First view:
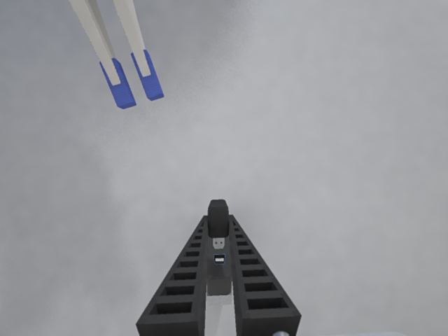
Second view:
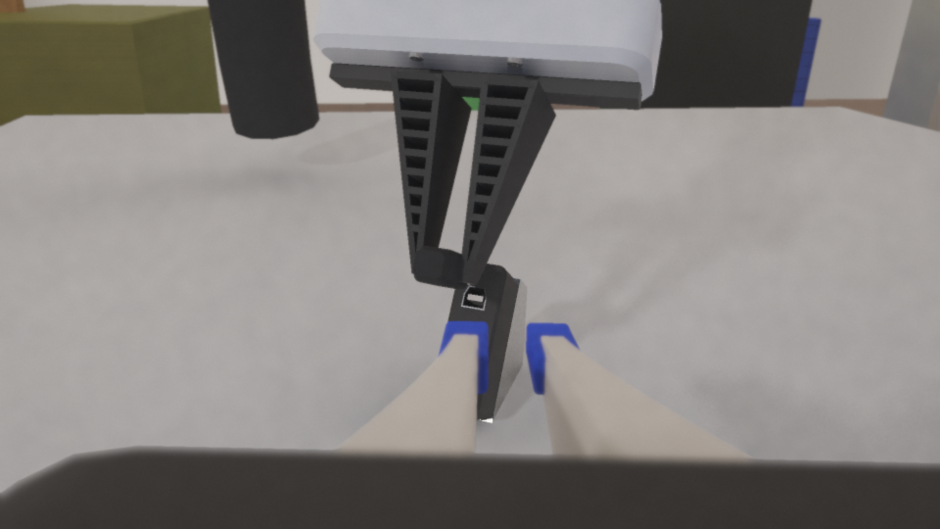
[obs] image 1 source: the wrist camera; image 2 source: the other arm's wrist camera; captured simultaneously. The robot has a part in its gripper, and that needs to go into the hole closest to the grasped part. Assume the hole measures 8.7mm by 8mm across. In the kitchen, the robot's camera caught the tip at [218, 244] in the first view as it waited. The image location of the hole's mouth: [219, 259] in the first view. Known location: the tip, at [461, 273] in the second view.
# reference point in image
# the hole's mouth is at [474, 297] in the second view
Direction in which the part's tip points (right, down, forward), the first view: [0.00, 0.92, 0.38]
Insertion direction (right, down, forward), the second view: [0.26, 0.24, 0.94]
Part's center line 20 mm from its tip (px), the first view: [218, 222]
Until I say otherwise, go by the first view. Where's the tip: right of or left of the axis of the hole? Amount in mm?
Left, 0.4 mm
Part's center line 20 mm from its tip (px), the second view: [444, 268]
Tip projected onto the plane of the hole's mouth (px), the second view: [478, 287]
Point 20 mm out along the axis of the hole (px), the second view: [461, 287]
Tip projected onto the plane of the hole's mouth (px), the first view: [219, 264]
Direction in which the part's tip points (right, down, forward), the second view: [0.28, 0.10, 0.95]
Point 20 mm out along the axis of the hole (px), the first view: [219, 243]
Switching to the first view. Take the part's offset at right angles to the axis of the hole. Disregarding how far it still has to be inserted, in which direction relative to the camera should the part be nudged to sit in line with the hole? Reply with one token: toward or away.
away
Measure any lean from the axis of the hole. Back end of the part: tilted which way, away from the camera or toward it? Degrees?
Away from the camera, 8°
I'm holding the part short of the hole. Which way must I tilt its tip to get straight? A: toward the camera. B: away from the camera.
B
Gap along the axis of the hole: 24.7 mm
